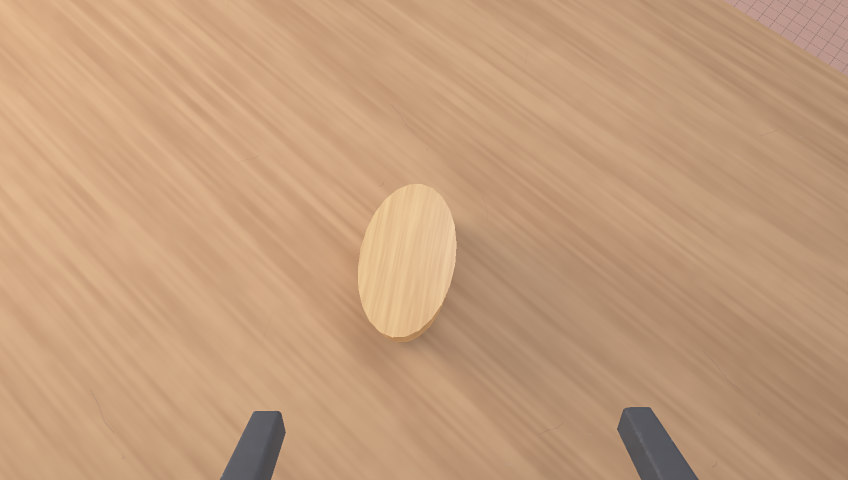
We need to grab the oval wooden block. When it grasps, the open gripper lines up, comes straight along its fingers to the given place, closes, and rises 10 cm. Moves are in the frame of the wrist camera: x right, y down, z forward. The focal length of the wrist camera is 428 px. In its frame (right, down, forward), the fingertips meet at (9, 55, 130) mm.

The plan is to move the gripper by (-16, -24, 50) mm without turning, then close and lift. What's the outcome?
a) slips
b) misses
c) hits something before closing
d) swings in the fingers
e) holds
e

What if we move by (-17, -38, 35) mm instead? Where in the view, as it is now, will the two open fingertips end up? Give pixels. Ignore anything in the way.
(268, 284) and (533, 283)

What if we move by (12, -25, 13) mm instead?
(333, 331) and (639, 329)
